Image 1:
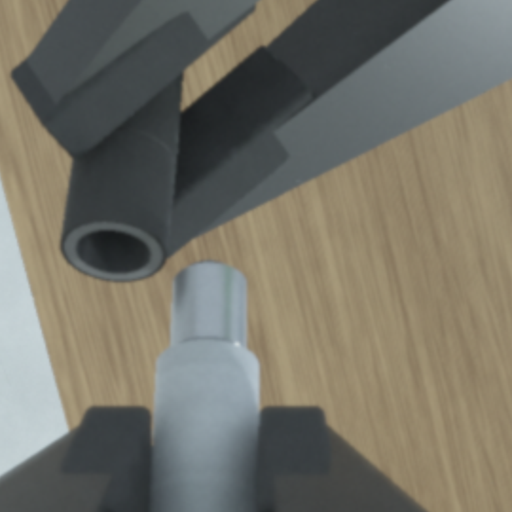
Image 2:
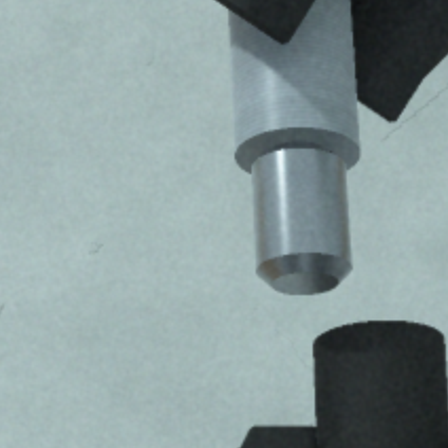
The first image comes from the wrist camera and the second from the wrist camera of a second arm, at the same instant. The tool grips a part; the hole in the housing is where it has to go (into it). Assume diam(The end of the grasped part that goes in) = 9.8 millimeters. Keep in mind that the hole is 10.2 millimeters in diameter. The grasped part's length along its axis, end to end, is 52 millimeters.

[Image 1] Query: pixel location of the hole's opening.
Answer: (113, 252)
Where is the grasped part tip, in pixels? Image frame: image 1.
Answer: (210, 275)
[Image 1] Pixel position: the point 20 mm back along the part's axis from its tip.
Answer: (206, 407)
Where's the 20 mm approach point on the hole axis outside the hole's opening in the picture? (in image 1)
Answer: (97, 382)
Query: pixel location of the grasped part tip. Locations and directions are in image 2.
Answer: (305, 284)
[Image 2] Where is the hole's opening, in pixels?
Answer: (379, 342)
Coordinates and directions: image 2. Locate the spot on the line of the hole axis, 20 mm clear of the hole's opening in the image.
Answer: (370, 174)
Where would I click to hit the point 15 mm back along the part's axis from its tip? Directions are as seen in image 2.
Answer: (297, 147)
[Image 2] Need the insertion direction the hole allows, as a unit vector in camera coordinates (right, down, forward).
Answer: [0.06, 0.96, -0.26]
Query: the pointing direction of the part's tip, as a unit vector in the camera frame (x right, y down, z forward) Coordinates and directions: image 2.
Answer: [0.08, 0.97, -0.23]
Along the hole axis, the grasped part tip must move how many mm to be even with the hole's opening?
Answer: 3 mm
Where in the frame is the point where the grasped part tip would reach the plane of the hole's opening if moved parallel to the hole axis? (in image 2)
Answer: (306, 310)
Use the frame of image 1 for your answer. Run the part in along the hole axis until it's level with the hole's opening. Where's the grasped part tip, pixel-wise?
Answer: (211, 257)
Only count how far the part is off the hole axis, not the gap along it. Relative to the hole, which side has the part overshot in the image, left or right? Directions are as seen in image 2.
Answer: Left
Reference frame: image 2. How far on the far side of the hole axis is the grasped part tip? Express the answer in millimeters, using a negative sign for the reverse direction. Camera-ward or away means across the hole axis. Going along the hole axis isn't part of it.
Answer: -11
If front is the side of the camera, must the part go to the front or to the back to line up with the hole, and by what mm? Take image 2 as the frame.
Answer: To the back, 11 mm.
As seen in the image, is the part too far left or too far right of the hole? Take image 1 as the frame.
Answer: Too far right
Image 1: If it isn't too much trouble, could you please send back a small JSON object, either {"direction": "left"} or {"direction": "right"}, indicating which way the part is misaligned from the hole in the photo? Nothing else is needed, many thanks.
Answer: {"direction": "right"}
